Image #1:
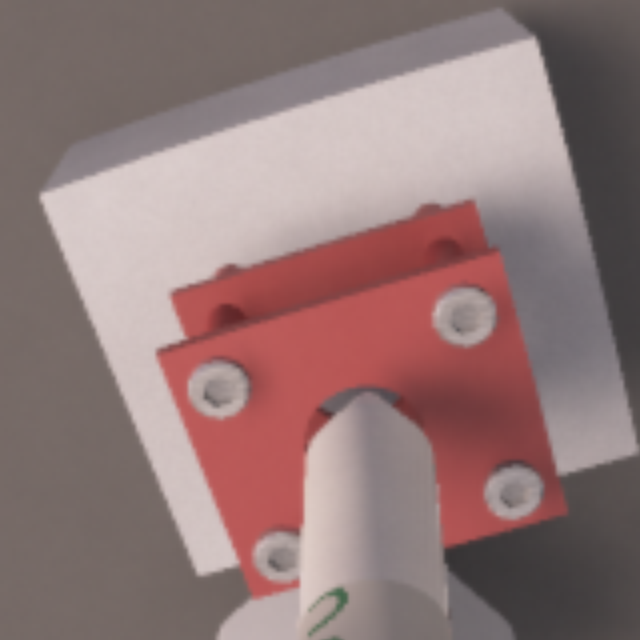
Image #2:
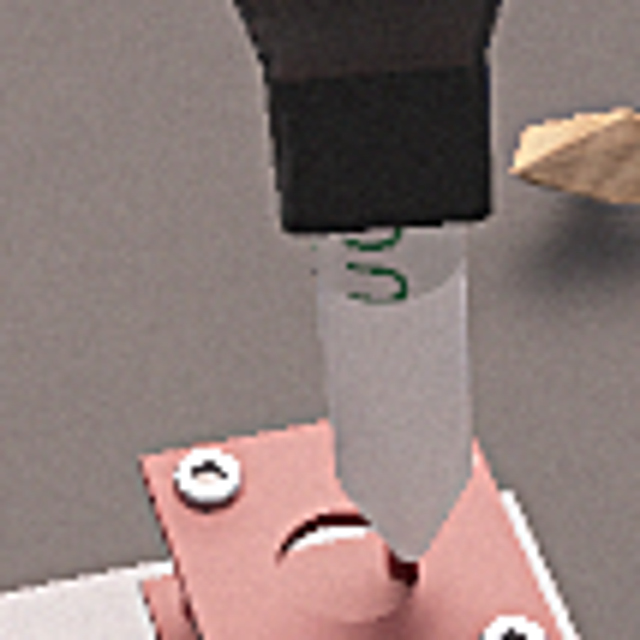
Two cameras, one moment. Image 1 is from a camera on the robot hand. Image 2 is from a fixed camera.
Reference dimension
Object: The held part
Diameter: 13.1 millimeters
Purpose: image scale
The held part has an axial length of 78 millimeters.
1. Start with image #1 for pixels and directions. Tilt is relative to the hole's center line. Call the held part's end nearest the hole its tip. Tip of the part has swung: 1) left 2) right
2

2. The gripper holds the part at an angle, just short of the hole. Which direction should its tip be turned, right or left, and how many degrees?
Left, 3 degrees

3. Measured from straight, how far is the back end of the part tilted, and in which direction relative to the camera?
6°, away from the camera

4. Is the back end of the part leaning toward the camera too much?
No

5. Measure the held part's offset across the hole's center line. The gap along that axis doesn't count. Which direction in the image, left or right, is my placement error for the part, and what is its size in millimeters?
Right, 0.8 mm

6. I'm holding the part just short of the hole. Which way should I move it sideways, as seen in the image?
Left.

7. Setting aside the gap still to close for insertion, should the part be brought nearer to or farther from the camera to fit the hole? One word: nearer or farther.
farther

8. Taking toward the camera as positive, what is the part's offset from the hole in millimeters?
5.8 mm

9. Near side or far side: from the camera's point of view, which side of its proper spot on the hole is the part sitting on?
Near side
